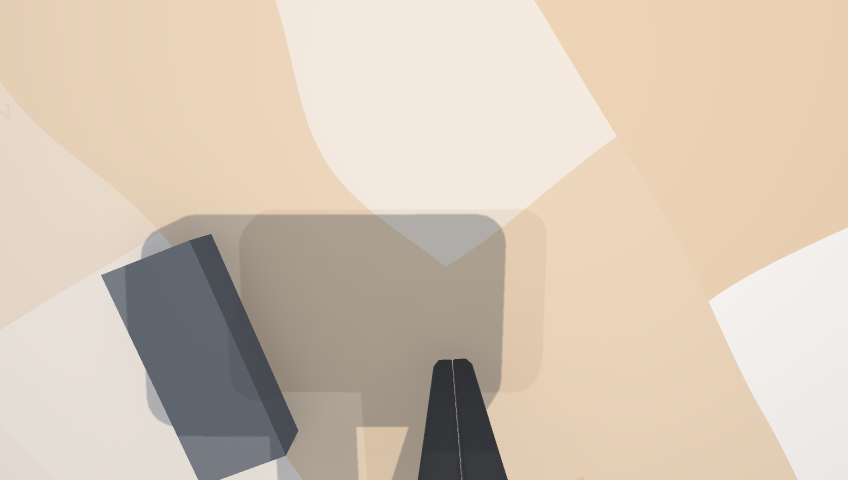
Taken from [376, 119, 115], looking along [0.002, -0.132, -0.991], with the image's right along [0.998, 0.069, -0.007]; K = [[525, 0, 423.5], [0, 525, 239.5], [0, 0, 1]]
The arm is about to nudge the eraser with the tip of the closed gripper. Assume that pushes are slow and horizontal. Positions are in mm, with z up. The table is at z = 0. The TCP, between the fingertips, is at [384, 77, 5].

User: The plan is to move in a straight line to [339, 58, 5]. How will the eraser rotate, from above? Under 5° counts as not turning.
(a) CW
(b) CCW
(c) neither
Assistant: a

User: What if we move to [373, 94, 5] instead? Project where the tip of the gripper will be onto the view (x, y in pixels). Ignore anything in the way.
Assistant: [407, 286]

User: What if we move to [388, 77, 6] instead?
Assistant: [470, 367]

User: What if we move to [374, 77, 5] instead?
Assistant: [405, 361]

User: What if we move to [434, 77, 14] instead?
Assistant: [702, 398]
